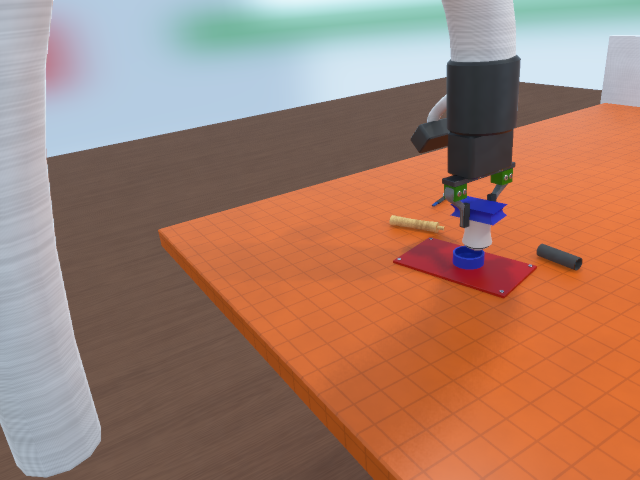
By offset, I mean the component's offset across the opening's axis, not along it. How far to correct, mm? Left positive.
8.8 mm
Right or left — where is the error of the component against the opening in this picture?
Right
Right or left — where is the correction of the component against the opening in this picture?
Left
